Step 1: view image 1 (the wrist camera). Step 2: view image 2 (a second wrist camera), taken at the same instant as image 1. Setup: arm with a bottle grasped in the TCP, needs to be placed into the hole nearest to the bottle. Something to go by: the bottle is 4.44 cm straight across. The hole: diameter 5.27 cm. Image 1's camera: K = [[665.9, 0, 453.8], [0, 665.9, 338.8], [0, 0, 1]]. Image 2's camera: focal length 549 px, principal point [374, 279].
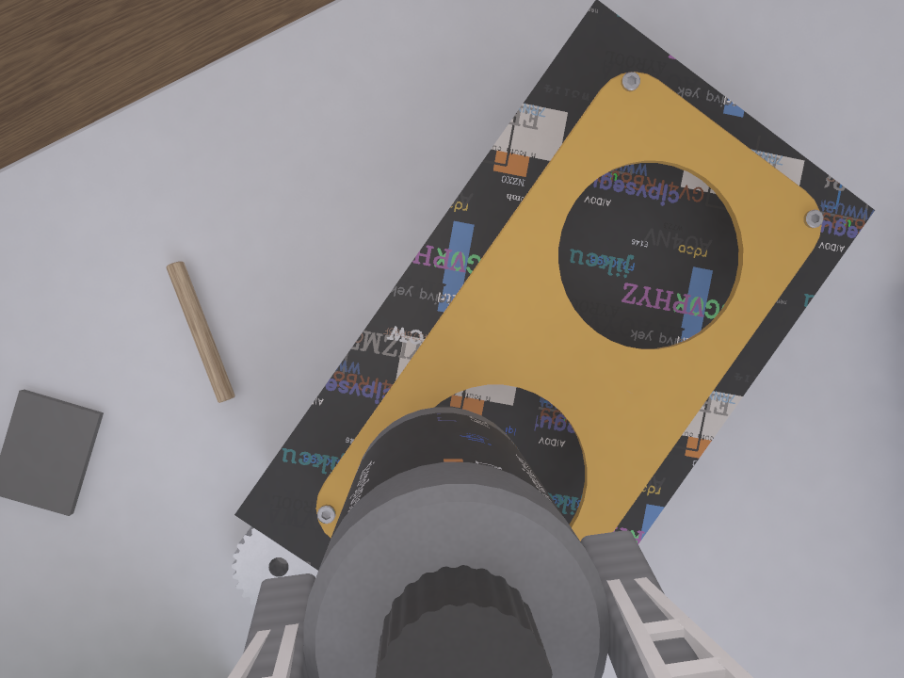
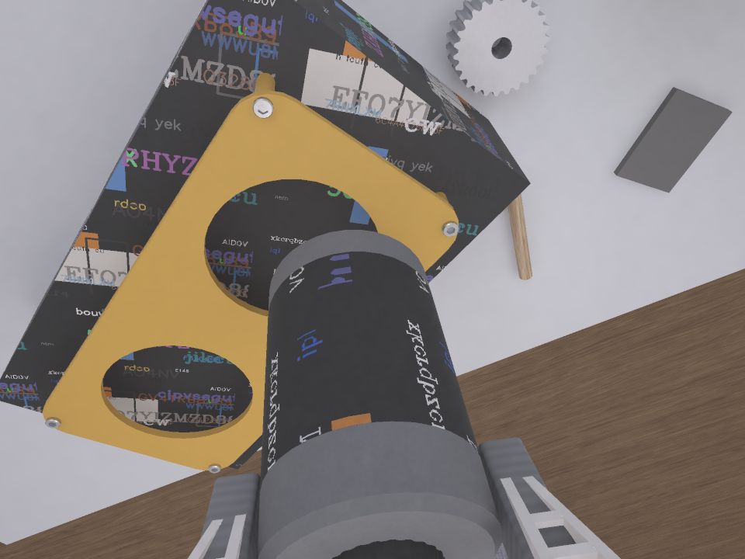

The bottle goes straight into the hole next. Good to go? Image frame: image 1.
Not yet. Move the bottle 15 mm to the right. Then slide it straight in.
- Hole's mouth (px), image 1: [494, 477]
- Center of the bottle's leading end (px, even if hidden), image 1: [442, 491]
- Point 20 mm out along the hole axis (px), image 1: [503, 498]
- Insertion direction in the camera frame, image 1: [-0.05, -0.05, 1.00]
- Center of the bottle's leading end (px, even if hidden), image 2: [348, 290]
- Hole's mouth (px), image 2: [294, 256]
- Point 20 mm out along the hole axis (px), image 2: [294, 300]
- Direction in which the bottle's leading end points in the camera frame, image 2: [-0.12, -0.63, 0.76]
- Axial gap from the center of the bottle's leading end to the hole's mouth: 16 mm
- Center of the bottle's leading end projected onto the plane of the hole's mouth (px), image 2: [344, 256]
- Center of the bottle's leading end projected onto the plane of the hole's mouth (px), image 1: [440, 476]
